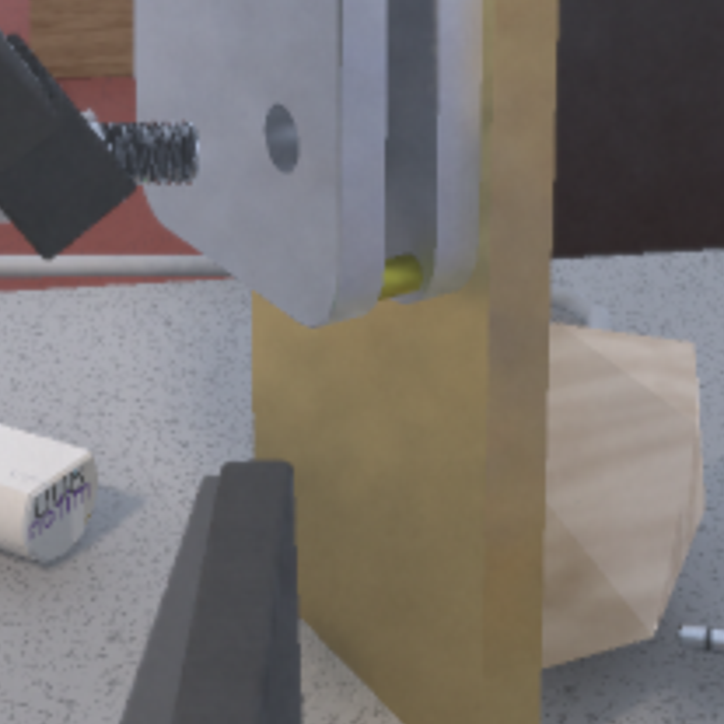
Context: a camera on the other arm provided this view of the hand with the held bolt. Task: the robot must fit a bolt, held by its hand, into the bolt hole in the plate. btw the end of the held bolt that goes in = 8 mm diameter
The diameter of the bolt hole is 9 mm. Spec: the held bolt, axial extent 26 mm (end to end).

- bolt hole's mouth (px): (281, 138)

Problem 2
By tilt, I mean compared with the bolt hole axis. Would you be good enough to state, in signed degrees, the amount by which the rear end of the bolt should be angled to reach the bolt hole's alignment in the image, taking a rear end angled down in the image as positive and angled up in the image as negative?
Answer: +8.9°
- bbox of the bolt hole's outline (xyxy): [264, 103, 298, 173]
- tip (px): (191, 152)

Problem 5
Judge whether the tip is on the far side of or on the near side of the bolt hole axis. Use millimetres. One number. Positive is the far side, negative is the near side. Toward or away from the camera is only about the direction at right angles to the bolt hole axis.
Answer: 0.6
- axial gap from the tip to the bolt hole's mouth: 12.5 mm

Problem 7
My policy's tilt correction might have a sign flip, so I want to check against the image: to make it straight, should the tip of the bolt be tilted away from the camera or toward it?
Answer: The tip should be tilted away from the camera.

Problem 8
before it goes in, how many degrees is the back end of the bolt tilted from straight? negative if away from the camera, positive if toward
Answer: -6.7°
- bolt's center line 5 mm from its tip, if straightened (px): (154, 159)
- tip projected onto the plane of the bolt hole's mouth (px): (279, 137)
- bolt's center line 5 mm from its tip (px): (152, 153)
